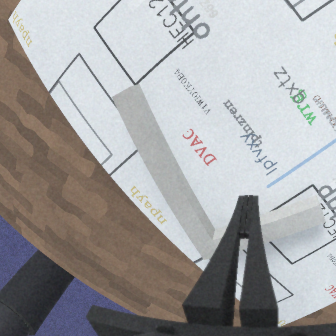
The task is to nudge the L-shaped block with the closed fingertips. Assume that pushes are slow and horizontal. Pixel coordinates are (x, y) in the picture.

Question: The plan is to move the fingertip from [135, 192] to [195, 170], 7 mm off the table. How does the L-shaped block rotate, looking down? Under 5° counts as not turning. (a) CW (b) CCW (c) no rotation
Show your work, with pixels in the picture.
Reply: In the picture, it goes mostly right.
The center of mass is at [207, 198].
The push's line passes above the center of mass.
Pushing right, above the center of mass, turns it clockwise.
Answer: a
